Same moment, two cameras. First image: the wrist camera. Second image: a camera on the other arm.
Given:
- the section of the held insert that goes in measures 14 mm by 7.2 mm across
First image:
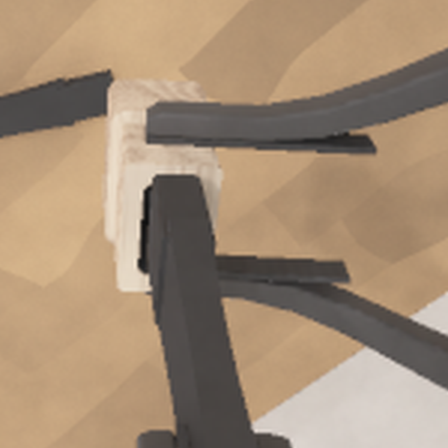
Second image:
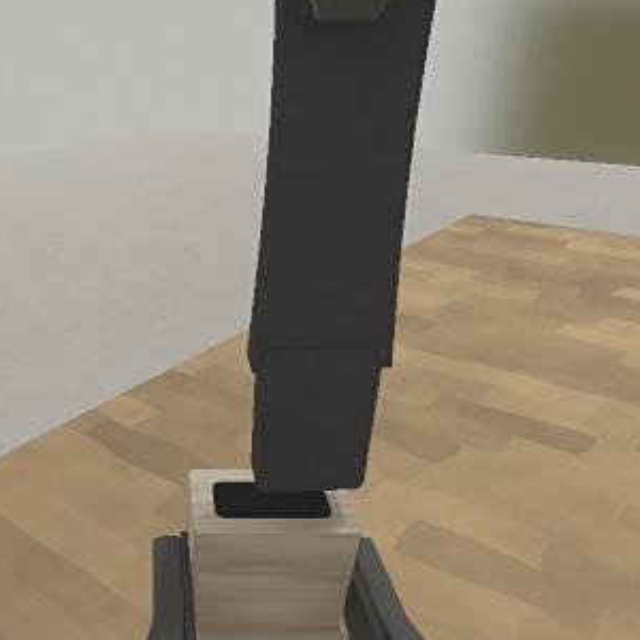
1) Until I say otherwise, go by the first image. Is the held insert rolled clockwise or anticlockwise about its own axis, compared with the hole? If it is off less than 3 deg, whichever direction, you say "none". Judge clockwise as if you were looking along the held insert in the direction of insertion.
none
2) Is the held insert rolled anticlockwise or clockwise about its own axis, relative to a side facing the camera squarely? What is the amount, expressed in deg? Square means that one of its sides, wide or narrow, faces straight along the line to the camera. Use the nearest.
Clockwise, 14.0 deg
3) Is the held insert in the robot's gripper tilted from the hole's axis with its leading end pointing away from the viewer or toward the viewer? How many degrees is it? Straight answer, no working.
Toward, 2.2 deg
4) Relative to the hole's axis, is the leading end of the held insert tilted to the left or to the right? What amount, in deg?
Right, 0.7 deg
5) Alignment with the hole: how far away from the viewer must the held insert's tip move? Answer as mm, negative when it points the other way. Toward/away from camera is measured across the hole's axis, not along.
4.2
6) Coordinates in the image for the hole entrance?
(168, 231)
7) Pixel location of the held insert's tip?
(172, 215)
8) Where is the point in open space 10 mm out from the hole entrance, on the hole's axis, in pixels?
(173, 260)
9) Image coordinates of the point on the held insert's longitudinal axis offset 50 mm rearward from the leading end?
(209, 425)
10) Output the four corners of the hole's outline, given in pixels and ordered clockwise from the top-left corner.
(143, 183), (201, 184), (191, 276), (136, 274)
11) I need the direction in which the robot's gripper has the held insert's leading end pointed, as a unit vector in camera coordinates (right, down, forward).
[0.01, -0.55, 0.84]
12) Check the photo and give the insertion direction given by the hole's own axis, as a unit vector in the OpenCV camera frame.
[0.01, -0.51, 0.86]
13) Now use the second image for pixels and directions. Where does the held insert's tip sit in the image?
(305, 476)
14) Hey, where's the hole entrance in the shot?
(270, 499)
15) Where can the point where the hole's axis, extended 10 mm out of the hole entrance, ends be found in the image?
(277, 436)
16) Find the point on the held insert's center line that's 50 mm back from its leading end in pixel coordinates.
(349, 39)
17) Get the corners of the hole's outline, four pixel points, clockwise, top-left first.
(210, 480), (321, 480), (334, 518), (215, 518)
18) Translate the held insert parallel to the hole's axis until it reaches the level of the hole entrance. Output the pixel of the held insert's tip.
(301, 499)
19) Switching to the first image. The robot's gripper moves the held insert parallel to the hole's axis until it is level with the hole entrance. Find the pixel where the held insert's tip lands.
(170, 205)
